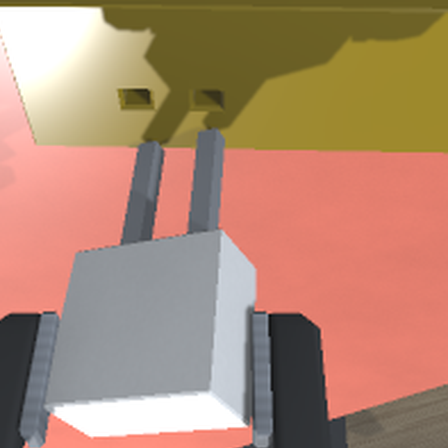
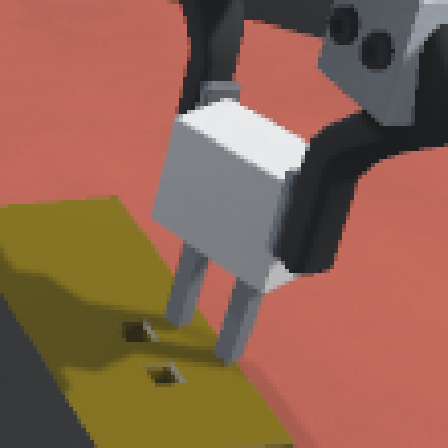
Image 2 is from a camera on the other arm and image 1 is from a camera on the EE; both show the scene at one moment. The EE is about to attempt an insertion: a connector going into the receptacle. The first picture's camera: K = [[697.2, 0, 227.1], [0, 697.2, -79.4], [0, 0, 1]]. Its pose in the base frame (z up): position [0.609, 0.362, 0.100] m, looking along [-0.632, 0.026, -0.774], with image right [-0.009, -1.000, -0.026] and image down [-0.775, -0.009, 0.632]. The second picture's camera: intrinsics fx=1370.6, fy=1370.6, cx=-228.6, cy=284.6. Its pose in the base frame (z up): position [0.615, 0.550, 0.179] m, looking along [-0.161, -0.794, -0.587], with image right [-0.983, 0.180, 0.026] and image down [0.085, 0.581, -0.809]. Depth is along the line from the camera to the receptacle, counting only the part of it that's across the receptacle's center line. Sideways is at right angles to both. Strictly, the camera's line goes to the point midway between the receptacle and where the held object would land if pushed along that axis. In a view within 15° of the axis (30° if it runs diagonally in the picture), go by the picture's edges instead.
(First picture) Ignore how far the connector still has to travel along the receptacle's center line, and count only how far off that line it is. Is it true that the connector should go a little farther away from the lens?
No
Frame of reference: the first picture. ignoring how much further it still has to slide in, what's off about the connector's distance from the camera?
it's too far
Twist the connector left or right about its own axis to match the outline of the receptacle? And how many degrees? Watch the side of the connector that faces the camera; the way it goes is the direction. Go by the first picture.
24 degrees right
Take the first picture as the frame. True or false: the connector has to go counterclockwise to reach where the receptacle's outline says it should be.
False.
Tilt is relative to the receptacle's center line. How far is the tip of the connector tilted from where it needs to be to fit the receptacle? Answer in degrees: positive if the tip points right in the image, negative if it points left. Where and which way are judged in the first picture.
+2°
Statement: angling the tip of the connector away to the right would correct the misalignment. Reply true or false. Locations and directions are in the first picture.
false
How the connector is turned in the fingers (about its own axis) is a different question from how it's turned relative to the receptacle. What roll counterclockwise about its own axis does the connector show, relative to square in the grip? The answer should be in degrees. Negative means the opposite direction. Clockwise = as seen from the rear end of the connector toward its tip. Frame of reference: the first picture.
24
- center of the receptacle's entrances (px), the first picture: [171, 100]
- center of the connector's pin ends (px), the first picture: [181, 141]
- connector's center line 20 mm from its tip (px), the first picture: [166, 253]
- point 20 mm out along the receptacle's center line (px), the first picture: [159, 212]
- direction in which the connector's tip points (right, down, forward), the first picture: [0.06, -0.63, 0.77]
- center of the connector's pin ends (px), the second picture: [202, 337]
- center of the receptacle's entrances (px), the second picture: [149, 351]
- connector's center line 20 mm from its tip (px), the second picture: [228, 248]
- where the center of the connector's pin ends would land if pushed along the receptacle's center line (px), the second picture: [201, 342]
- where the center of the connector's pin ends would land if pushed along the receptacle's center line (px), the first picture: [181, 136]
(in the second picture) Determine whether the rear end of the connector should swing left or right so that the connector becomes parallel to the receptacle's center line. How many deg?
1 degree left
